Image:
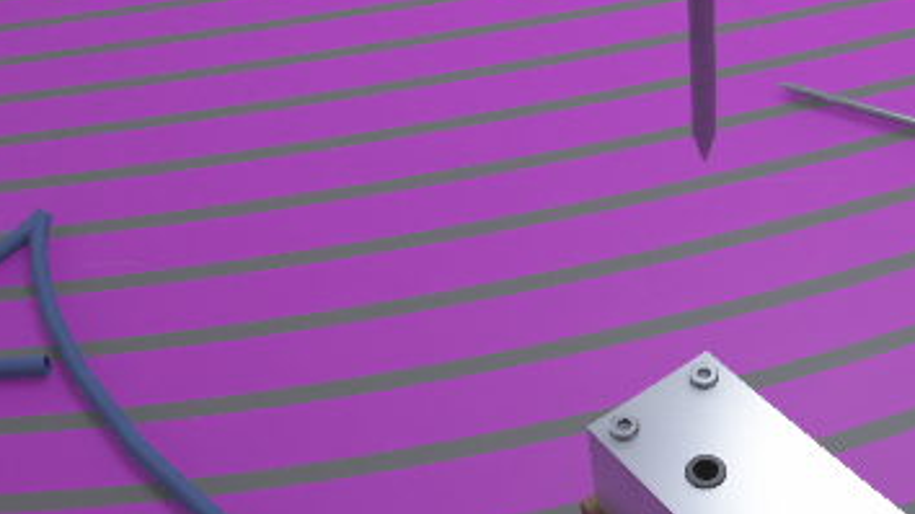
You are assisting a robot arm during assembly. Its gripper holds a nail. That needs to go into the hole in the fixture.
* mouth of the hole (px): [705, 469]
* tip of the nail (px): [704, 160]
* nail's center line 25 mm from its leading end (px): [701, 17]
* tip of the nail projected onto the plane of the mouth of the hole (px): [702, 467]
